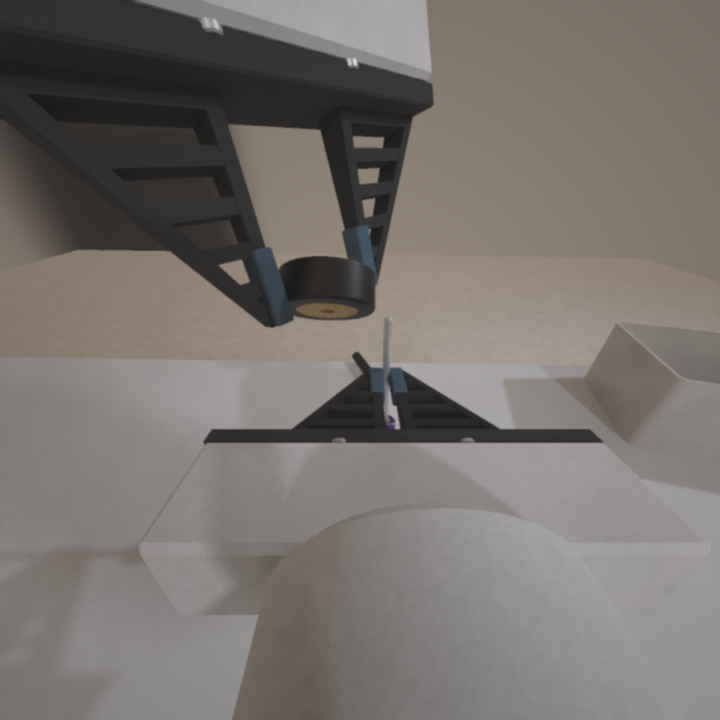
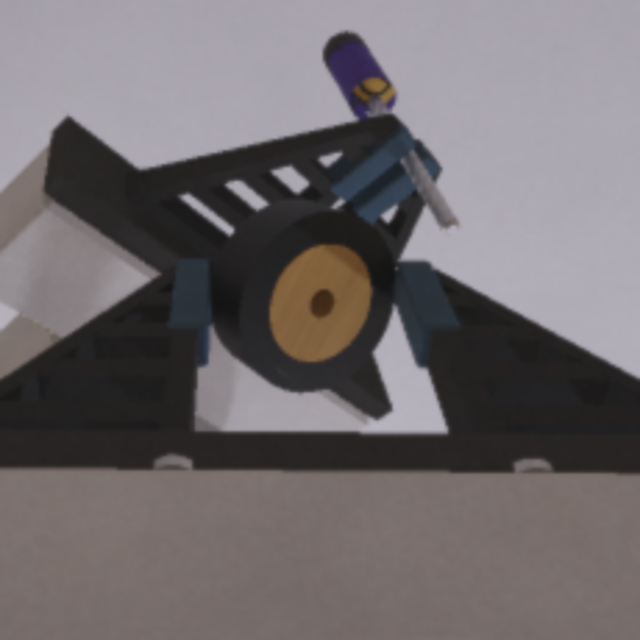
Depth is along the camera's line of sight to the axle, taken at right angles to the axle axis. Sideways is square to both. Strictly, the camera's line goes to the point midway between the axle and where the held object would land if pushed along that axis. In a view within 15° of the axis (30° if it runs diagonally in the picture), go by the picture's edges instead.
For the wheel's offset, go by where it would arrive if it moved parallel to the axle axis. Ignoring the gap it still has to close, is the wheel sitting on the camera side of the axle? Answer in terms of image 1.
Yes
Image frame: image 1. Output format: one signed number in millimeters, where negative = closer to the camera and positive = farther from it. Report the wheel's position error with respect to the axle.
-24.5
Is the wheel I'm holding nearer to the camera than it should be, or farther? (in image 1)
It's nearer than it should be.
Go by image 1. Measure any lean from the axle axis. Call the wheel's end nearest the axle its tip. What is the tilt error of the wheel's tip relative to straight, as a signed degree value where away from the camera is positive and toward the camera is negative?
-30°
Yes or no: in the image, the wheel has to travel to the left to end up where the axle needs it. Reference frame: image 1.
No
